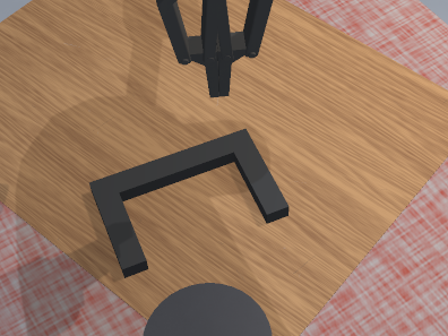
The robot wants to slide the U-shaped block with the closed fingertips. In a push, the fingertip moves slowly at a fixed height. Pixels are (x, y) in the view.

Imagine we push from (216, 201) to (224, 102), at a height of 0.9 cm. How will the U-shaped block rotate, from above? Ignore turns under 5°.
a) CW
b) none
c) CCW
c
